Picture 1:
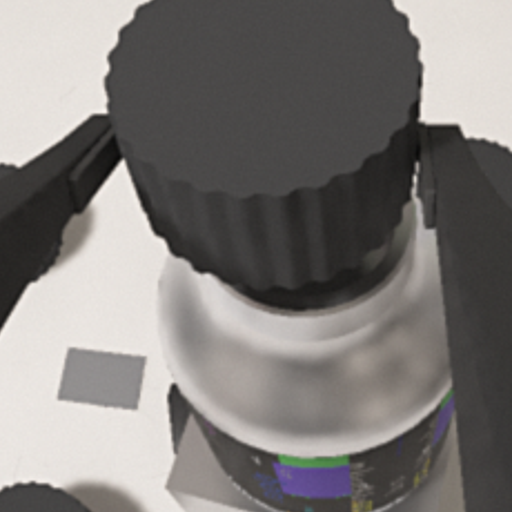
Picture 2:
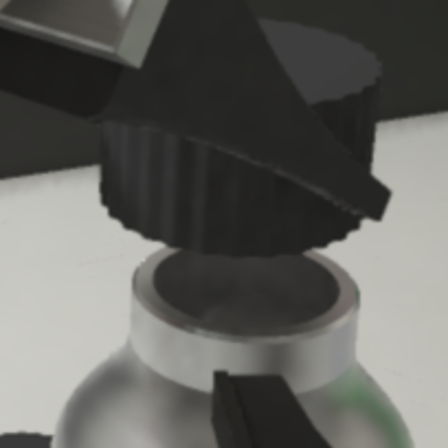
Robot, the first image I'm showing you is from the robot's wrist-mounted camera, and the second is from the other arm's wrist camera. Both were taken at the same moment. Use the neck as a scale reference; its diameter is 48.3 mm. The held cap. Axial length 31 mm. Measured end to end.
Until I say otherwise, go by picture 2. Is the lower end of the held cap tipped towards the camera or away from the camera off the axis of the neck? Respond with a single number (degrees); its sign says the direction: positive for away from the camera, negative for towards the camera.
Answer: 0
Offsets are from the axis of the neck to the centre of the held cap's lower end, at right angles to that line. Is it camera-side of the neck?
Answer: No.
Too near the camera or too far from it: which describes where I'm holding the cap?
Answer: Too far from it.
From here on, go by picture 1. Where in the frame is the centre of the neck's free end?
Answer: (304, 214)
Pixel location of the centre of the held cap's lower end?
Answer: (275, 165)
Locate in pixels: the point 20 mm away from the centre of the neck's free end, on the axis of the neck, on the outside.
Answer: (298, 160)
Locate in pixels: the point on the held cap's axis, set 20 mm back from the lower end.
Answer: (266, 102)
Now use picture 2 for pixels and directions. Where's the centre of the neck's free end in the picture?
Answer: (245, 282)
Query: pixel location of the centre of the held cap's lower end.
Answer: (232, 198)
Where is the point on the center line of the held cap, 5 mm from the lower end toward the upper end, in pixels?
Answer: (233, 176)
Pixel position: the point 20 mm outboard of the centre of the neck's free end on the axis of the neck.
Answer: (251, 196)
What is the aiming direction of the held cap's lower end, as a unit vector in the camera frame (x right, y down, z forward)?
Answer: [-0.03, 0.92, 0.39]
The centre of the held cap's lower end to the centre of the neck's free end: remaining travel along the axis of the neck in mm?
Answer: 18.0 mm
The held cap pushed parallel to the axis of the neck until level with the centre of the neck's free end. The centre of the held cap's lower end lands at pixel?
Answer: (227, 275)
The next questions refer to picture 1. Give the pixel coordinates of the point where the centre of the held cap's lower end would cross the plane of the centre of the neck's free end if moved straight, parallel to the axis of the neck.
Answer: (282, 213)
